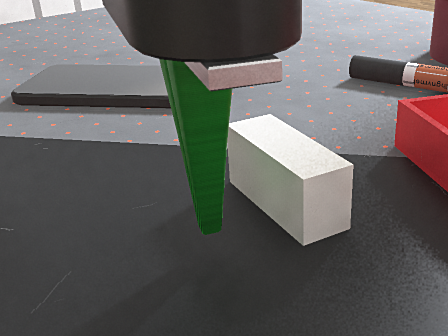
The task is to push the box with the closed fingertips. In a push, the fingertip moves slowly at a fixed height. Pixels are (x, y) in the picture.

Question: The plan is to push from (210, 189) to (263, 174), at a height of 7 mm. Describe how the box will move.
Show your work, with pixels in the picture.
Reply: In the picture, it goes mostly right.
The center of mass is at (285, 174). Projected to the push's height, it's at (285, 189).
The push's line passes above the center of mass.
Pushing right, above the center of mass, turns it clockwise.
Answer: It slides, and turns clockwise by about 25° (seen from above).
